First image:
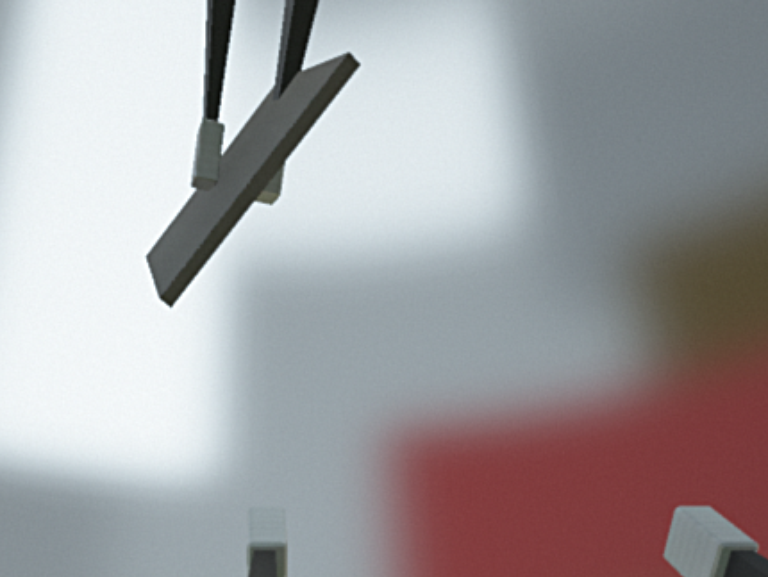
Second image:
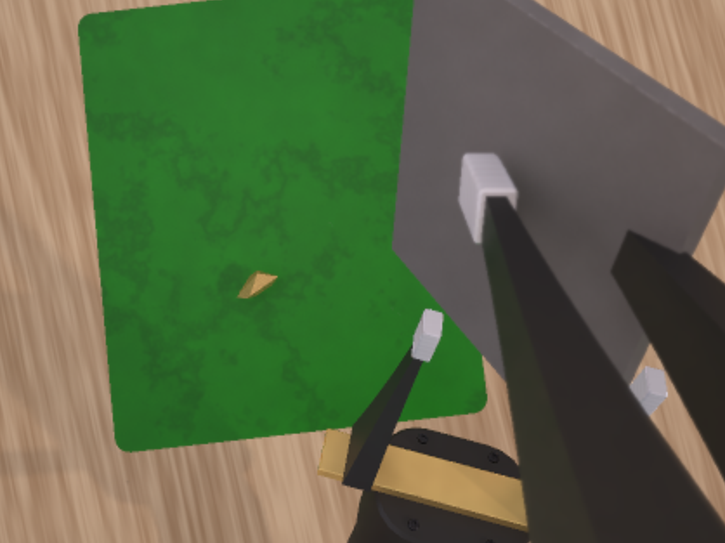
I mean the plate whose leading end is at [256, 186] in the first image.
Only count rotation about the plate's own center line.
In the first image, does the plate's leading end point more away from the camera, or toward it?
toward
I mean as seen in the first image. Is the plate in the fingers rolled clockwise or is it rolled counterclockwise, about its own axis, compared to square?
clockwise
